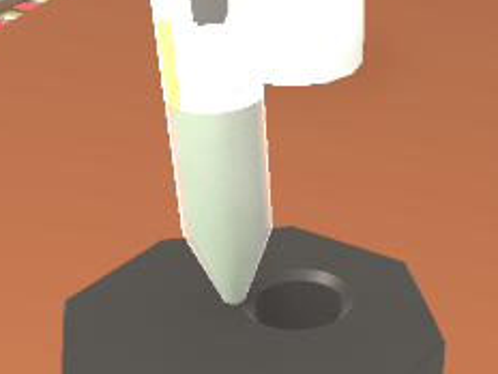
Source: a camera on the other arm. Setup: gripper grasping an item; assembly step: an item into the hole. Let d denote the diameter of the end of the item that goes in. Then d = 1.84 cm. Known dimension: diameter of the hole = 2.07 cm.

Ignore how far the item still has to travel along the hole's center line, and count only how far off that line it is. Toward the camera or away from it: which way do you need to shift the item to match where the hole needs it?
Away

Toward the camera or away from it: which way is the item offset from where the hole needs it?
Toward

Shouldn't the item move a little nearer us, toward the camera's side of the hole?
No

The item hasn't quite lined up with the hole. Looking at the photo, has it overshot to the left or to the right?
It has overshot to the left.

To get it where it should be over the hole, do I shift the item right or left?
right

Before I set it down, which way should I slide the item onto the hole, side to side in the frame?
Right
